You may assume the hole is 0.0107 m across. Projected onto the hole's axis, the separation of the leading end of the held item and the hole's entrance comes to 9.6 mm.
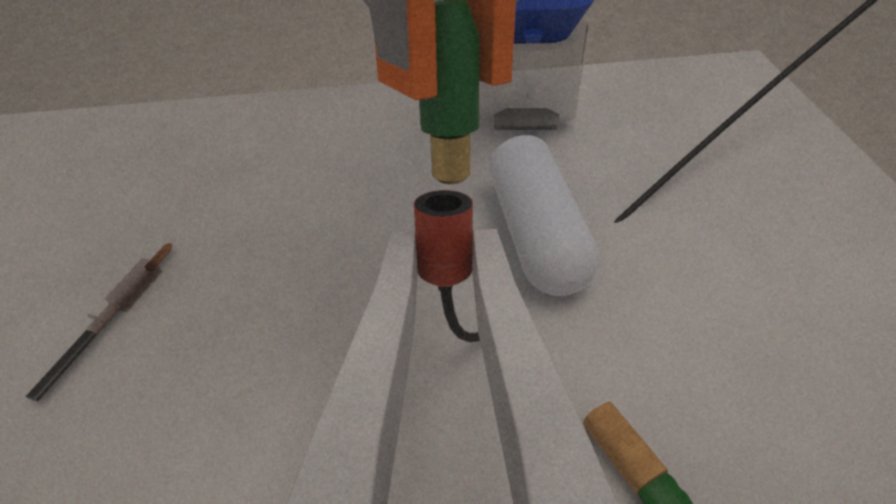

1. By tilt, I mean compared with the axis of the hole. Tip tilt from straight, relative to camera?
2° toward the camera.

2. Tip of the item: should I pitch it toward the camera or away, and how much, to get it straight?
Away, 2°

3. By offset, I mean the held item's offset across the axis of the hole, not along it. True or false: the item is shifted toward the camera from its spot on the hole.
True

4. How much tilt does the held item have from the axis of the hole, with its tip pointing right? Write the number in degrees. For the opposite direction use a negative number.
1

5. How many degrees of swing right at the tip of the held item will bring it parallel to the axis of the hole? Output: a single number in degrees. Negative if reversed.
-1

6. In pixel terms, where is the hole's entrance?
(443, 203)

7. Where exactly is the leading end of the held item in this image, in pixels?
(451, 179)

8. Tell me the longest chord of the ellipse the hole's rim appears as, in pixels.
38 px

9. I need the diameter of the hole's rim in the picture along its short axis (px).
17 px

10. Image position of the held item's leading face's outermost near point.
(451, 184)

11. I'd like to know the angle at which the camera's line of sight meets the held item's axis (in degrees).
68°

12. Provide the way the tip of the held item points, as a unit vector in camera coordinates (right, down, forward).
[0.04, 0.86, 0.50]

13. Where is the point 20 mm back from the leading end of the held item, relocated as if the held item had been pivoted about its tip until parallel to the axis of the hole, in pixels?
(450, 103)

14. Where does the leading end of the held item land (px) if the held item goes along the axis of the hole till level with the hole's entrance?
(451, 211)

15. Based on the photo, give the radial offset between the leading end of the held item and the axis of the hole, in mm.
5.5 mm
